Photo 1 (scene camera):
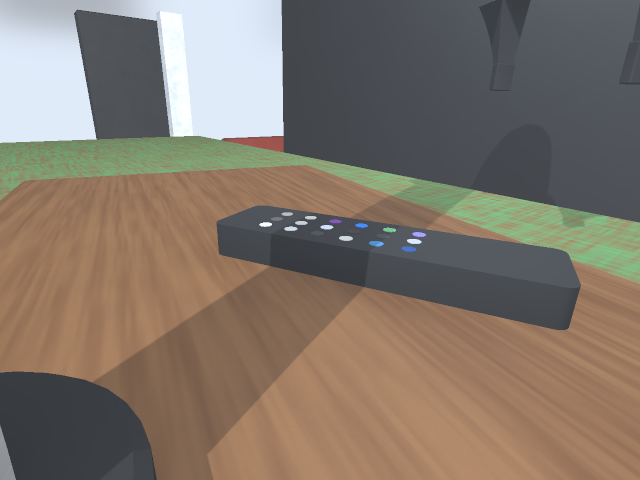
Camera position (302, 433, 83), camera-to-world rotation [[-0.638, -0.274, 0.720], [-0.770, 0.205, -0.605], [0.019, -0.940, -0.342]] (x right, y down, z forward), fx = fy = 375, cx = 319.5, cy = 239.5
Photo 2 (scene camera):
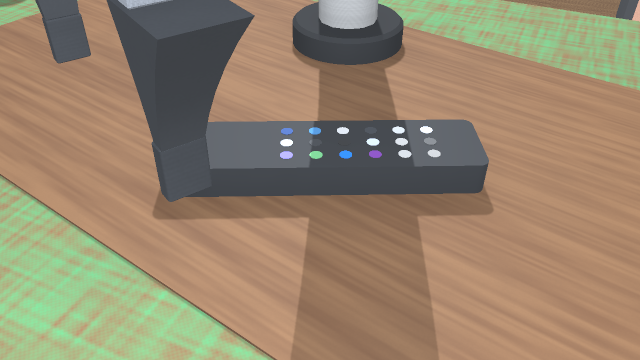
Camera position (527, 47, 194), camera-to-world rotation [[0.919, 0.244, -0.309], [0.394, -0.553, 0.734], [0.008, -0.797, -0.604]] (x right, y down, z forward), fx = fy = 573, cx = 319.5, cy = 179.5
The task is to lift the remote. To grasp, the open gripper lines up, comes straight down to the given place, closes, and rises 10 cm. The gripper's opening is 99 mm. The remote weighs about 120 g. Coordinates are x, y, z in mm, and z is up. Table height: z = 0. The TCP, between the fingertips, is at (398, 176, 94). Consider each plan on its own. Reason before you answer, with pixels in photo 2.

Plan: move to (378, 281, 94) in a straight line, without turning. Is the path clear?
Path of the gripper's tip: (120, 112) to (227, 3)
Height above the table: 94 mm to 94 mm
Nothing is in the way.
Answer: Yes

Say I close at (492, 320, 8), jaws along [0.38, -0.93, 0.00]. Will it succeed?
Open fingertips: (467, 217) and (438, 115)
Their height above the table: 8 mm
Way in: clear.
The fingers overlap it by 11 mm from their tips.
Width at the pads: 46 mm
Once gripped, the pads press on it head-on.
Weight: about 120 g
Center of mass: (322, 156), 73 mm horizontally from the middle of where it's gripped
The pads can hold that.
Answer: Yes.

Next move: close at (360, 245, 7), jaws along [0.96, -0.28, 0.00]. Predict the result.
Open fingertips: (124, 144) and (242, 215)
Their height above the table: 7 mm
Way in: clear.
The fingers overlap it by 11 mm from their tips.
They meet a corner or a slope.
That's too steep for friction to hold.
Answer: It slips out as the fingers close.
